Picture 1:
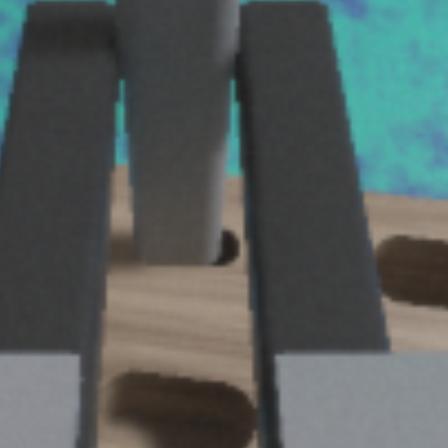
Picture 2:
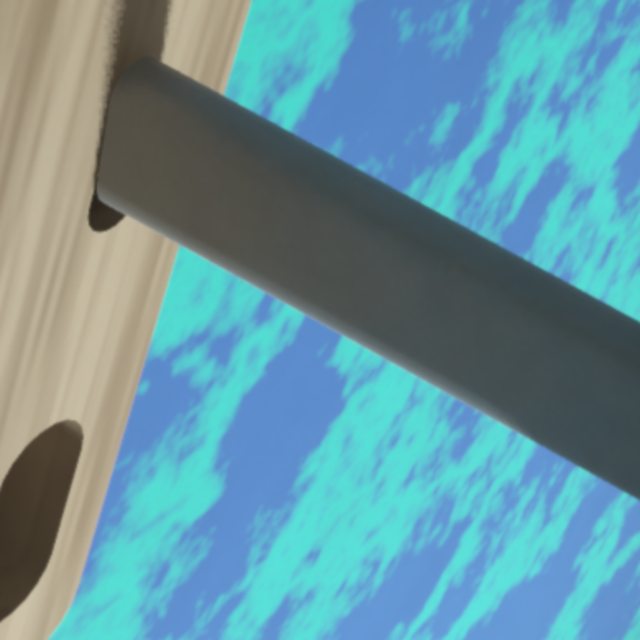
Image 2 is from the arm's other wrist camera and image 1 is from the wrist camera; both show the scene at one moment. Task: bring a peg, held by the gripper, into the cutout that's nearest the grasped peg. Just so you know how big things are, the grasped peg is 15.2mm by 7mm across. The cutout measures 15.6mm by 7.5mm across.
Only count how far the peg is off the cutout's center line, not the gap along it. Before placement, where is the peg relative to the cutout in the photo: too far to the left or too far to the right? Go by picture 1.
It's too far to the left.

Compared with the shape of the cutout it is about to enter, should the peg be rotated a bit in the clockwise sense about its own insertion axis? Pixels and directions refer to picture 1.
Yes

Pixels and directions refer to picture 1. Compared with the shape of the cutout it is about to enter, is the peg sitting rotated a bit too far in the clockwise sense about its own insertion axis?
No

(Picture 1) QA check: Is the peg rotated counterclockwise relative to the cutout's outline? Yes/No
Yes

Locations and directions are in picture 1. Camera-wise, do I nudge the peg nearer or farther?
farther

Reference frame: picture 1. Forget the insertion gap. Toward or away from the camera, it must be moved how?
Away from the camera

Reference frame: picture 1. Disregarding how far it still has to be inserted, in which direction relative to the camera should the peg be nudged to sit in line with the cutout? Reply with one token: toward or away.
away
